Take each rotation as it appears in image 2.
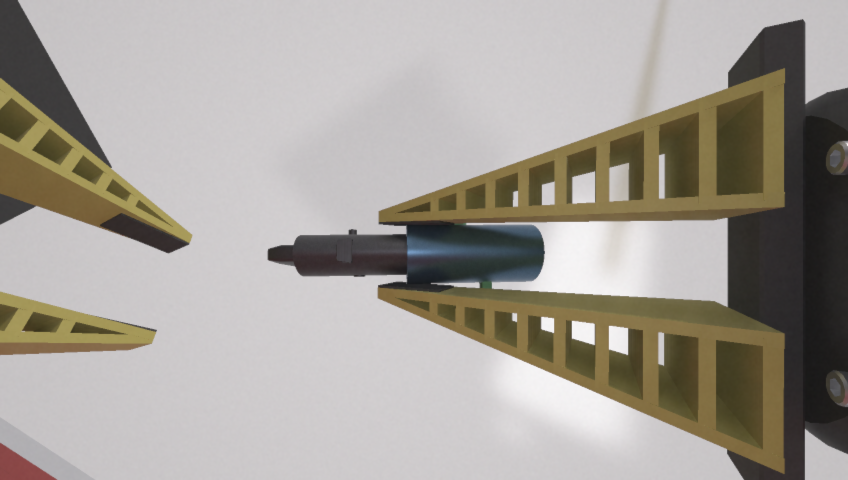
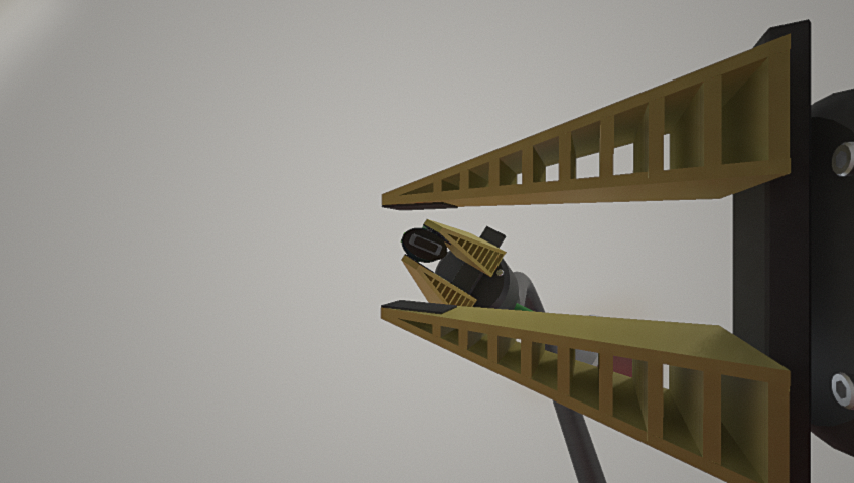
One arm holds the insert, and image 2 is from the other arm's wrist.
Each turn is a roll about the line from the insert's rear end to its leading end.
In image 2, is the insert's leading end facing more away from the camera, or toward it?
toward
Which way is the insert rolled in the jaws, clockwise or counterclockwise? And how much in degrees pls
counterclockwise, 10°
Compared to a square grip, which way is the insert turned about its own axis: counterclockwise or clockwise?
counterclockwise
